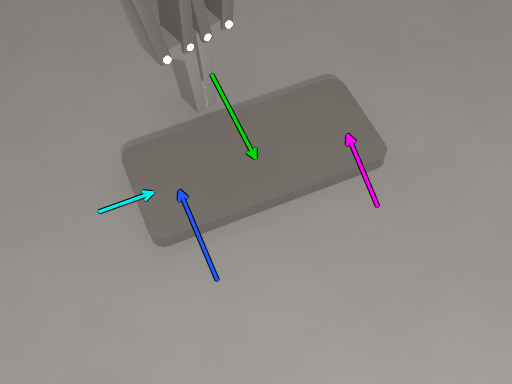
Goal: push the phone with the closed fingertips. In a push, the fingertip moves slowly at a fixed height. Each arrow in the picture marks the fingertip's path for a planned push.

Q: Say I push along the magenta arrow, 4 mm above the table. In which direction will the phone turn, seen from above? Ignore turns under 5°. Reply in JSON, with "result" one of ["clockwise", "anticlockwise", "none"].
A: {"result": "anticlockwise"}
